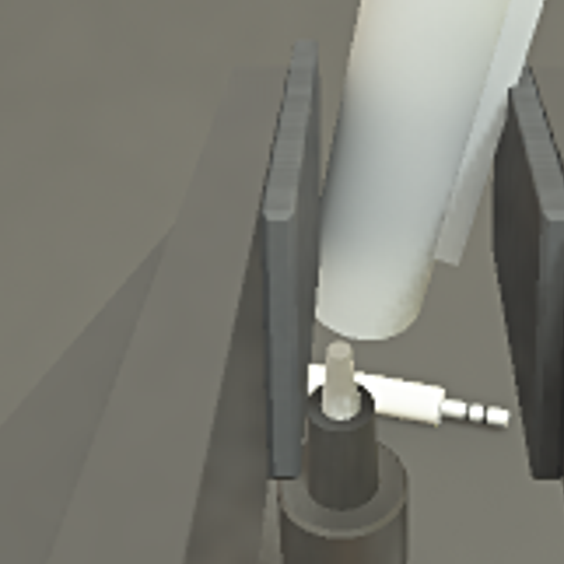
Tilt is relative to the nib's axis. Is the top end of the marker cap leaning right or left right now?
Right
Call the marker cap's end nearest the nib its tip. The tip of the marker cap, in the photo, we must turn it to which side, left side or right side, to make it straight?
right
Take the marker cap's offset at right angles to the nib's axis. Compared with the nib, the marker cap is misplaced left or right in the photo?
Right
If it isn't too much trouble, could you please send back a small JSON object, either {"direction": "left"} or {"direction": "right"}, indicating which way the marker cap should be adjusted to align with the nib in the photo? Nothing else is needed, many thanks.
{"direction": "left"}
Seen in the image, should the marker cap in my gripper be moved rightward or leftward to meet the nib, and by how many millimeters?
Leftward, 3 mm
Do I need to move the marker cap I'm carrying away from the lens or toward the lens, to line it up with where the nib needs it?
I need to move it away from the lens.
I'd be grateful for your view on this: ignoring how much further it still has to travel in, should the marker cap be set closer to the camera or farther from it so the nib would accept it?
farther
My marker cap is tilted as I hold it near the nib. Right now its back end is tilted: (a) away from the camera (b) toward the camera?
b
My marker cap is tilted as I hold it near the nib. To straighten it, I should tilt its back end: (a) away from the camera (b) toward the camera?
a
